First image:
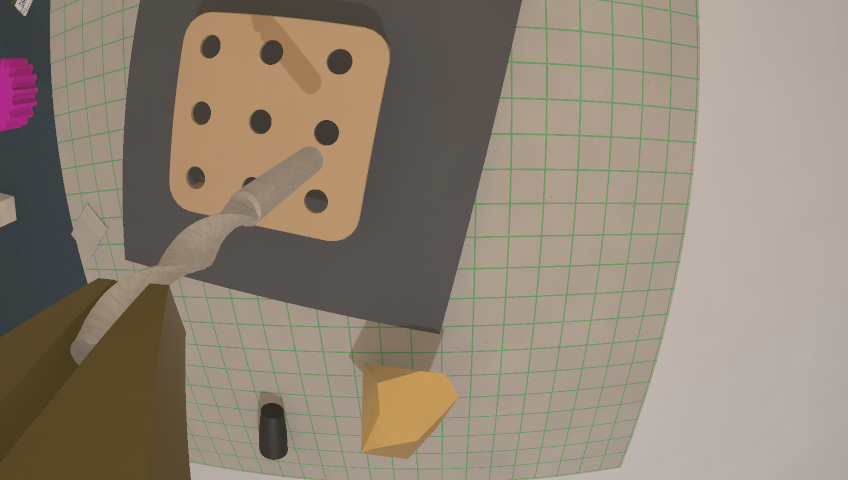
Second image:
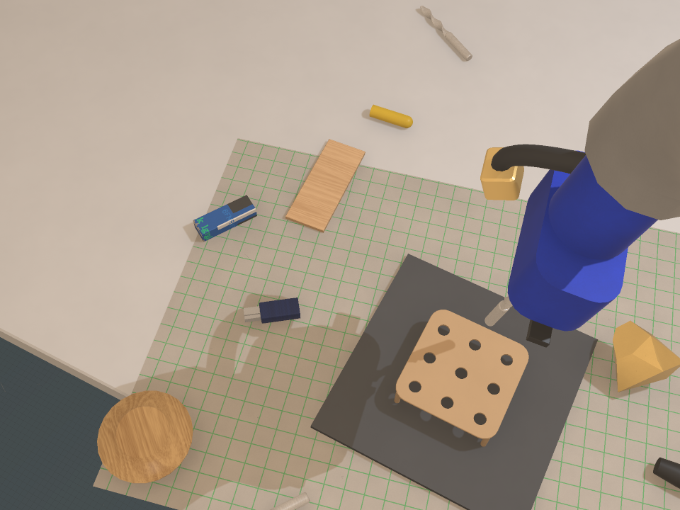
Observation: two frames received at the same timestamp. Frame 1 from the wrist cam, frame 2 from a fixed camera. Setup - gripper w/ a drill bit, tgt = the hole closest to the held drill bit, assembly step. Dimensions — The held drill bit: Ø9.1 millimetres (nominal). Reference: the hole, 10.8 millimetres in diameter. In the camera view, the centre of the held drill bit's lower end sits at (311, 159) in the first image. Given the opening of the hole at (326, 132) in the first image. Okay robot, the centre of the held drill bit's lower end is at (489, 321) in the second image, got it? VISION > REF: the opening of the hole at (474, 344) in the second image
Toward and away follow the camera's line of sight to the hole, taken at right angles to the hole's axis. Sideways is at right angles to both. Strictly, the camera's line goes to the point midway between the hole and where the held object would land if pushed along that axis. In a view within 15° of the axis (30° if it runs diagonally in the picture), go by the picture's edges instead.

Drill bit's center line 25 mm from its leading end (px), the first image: (276, 184)
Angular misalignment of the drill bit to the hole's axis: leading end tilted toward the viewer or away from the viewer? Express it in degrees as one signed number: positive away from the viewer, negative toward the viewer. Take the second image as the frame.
6
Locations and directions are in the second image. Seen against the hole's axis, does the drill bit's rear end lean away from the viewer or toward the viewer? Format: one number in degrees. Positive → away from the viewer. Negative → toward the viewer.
-6
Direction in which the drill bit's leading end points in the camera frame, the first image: [0.14, -0.44, 0.89]
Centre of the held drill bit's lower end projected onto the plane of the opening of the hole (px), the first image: (337, 143)
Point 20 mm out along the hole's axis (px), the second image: (478, 335)
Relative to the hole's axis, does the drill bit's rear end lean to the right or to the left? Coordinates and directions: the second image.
Right
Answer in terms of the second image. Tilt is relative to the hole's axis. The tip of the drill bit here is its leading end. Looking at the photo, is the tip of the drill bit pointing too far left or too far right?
It's pointing too far left.
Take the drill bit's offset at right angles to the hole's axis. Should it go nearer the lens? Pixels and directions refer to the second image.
Yes
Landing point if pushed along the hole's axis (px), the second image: (481, 341)
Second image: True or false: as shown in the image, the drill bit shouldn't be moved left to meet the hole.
False
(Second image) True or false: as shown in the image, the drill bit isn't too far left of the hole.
True
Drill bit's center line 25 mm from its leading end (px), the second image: (498, 312)
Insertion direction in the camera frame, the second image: [-0.01, 0.50, 0.86]
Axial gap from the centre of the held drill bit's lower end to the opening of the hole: 0.0412 m
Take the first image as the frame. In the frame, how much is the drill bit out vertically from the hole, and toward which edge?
4.8 mm, toward the bottom edge
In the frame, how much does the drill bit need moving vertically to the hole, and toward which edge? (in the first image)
4.8 mm, toward the top edge
